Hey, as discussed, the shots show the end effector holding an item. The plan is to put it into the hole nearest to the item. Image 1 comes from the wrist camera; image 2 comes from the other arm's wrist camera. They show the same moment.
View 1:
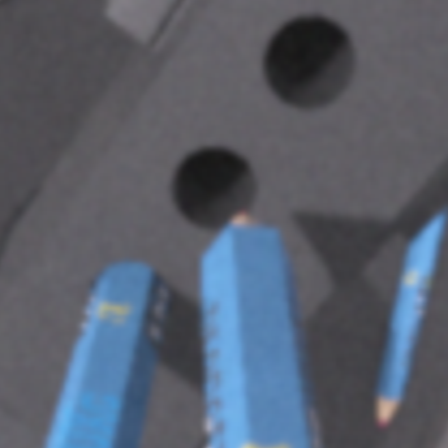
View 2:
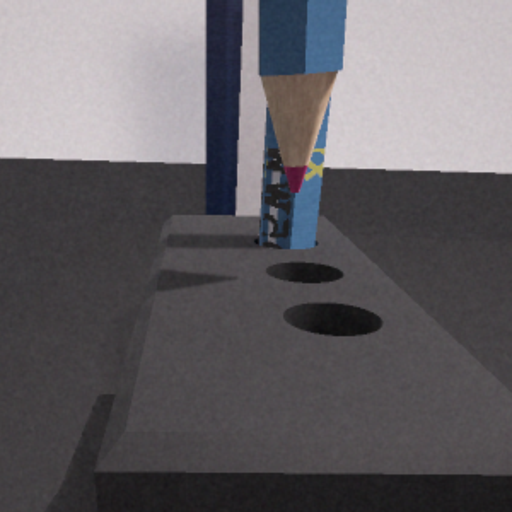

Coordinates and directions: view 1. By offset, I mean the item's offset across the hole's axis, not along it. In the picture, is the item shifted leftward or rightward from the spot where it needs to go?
It's shifted rightward.

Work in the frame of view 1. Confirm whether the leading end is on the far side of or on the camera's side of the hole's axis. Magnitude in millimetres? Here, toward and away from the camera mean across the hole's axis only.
Camera's side, 1.2 mm

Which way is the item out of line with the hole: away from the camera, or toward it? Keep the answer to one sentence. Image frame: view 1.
It is out of line toward the camera.

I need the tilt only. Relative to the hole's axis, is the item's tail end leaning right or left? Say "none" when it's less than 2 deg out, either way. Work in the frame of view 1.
Right

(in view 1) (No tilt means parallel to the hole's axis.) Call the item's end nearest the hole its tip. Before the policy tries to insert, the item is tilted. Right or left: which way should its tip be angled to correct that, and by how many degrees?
Right, 5 degrees
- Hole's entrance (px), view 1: (214, 188)
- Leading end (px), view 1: (242, 217)
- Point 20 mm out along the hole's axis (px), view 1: (200, 268)
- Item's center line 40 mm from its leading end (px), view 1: (262, 416)
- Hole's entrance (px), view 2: (304, 272)
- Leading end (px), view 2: (295, 192)
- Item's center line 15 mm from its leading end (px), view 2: (300, 25)
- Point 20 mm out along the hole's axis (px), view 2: (323, 81)
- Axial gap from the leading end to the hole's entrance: 9.5 mm
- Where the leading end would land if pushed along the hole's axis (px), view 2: (287, 278)
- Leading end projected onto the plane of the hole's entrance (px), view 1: (247, 182)
